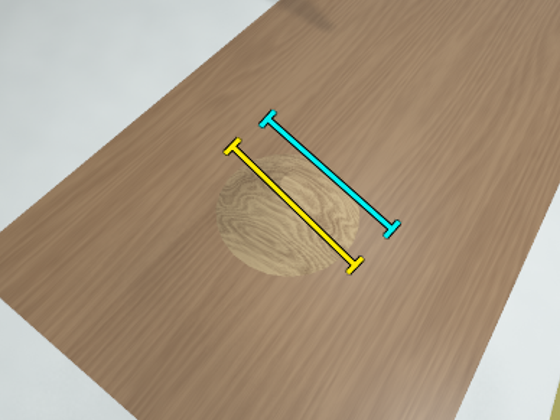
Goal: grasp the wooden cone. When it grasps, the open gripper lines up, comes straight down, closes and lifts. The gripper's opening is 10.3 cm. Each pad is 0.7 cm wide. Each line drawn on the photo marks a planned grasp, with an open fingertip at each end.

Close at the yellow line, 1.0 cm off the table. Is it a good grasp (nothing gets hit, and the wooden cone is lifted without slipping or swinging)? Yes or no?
No
